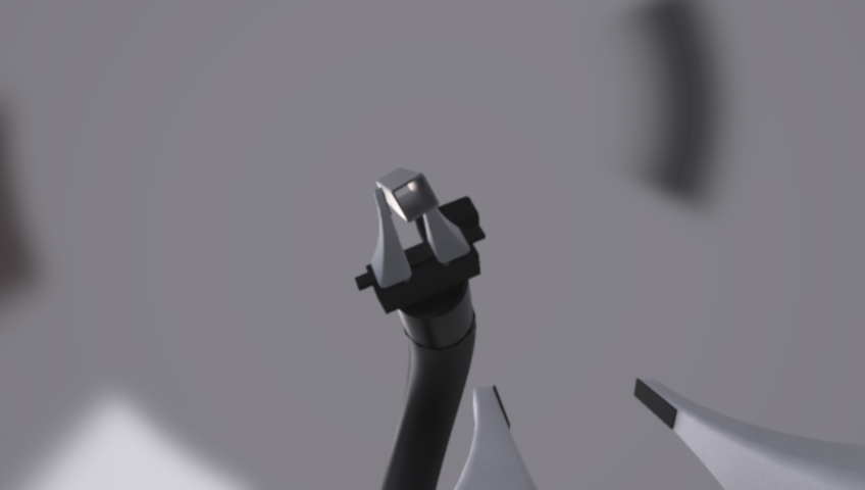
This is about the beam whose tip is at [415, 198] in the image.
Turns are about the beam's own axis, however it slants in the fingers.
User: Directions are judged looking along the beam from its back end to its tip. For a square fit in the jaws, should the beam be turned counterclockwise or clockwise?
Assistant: Counterclockwise
